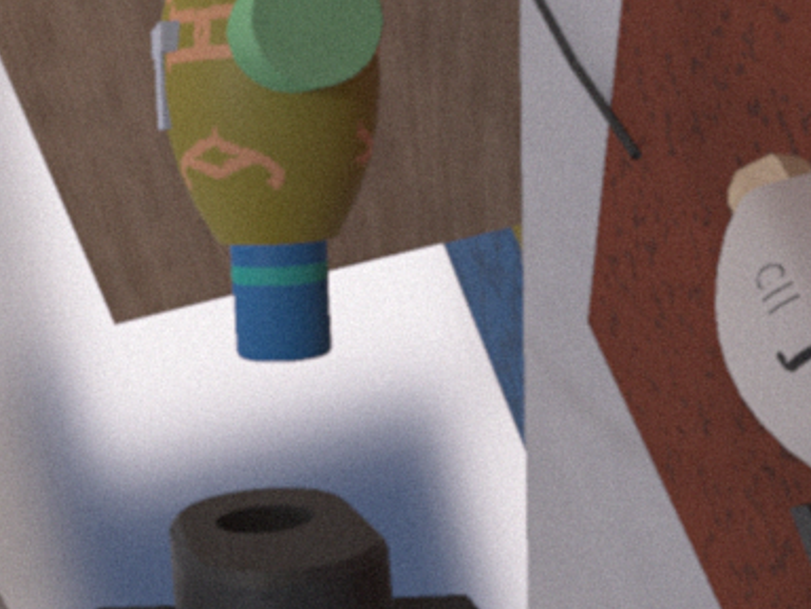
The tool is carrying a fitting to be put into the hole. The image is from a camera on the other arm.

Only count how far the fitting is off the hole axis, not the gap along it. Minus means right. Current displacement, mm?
-2.7 mm
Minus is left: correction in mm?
-2.7 mm
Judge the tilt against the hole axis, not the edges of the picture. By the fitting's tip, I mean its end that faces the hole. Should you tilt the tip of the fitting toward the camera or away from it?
toward
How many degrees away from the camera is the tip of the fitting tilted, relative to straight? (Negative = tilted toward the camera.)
4°
